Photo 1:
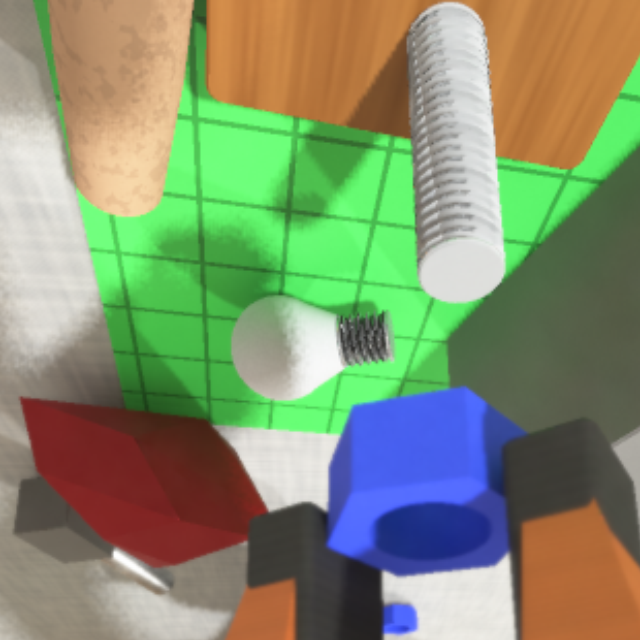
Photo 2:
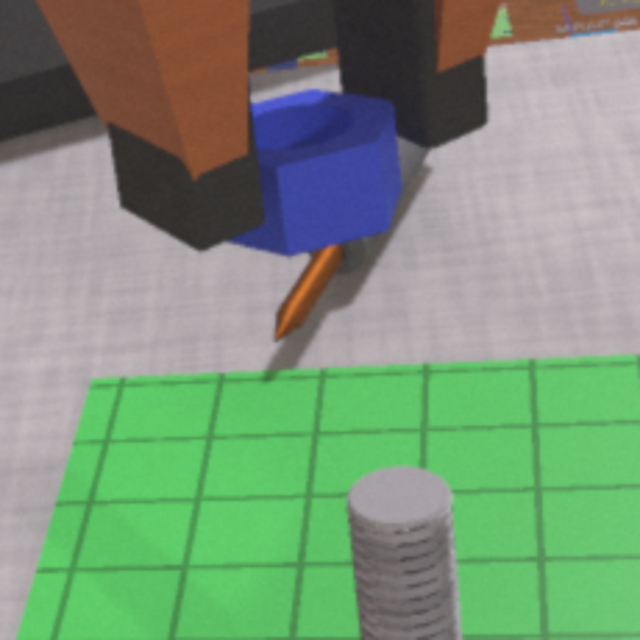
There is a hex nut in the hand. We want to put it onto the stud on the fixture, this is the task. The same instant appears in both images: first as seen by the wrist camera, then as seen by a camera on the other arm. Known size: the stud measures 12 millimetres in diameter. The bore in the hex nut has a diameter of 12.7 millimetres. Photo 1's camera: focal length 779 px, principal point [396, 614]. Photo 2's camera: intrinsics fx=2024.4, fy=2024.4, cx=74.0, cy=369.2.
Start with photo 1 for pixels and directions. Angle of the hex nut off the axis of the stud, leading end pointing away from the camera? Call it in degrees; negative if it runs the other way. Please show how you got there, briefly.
If it were straight, the hex nut would be seen about 60° from end-on
It's seen about 56° from end-on
Its rear end leans 60 - 56 = 4° nearer to the camera, so its leading end points further from the camera
Final answer: 4
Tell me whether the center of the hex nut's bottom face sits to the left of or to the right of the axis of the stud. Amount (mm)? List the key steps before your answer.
Leading end at [427, 449], stud at [461, 274]
Gap along the axis ≈ 31.3 mm
Pushed straight on, it lands at [417, 216]
Its miss has a component of 40.8 px to the left
Scale that way ≈ 7.99 px/mm
Offset = 40.8 / 7.99 = 5.1 mm
Final answer: 5.1 mm left
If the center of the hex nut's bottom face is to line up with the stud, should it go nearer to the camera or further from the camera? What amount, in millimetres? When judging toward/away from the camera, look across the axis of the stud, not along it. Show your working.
Photo 1: leading end at [427, 449], stud at [461, 274]
Photo 2: leading end at [306, 214], stud at [398, 494]
Let g be the gap along the axis, d the offset away from photo 1's camera, and s the offset to the right in photo 1
s ≈ -5.1 mm
In photo 1 it looks 16.8 mm out along the axis: 0.75 g + 0.66 d + 0.02 s = 16.8
In photo 2 it looks 30.7 mm out along the axis: 0.82 g - 0.57 d + 0.12 s = 30.7
Solving: g = 31.3 mm, d = -9.9 mm
Final answer: 9.9 mm further
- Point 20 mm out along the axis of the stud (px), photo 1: [469, 406]
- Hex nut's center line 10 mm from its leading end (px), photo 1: [430, 531]
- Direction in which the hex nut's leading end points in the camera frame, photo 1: [-0.01, -0.93, 0.38]
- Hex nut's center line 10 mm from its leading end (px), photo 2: [295, 128]
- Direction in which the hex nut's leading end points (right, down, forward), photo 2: [0.17, 0.88, 0.45]
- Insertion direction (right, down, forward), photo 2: [0.15, 0.85, 0.51]
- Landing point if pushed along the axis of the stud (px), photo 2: [332, 454]
